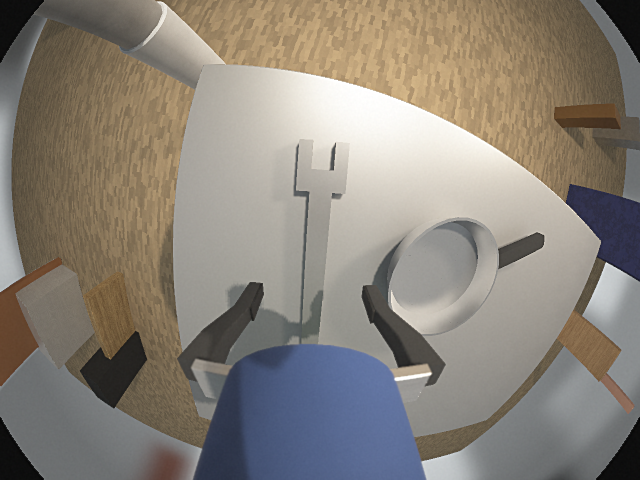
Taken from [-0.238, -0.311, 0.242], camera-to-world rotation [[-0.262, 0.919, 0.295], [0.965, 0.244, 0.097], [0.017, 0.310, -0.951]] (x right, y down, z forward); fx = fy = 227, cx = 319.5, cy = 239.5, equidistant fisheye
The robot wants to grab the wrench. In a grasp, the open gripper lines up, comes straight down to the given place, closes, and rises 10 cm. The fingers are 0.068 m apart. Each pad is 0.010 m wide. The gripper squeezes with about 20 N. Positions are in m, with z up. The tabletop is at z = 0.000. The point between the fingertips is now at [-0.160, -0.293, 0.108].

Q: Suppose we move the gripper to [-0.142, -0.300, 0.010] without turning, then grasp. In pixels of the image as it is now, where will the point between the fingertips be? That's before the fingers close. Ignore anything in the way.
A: [302, 257]

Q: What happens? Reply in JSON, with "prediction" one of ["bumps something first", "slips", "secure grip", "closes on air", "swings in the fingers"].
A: {"prediction": "secure grip"}
